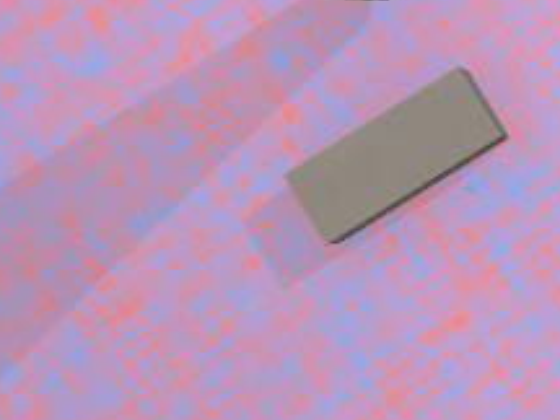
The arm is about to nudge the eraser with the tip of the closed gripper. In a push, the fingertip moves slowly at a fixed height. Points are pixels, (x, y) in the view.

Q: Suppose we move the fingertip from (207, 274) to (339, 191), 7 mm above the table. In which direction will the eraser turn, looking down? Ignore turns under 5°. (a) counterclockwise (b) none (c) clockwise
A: b

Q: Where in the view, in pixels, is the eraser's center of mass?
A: (398, 155)

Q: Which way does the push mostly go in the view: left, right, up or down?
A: right
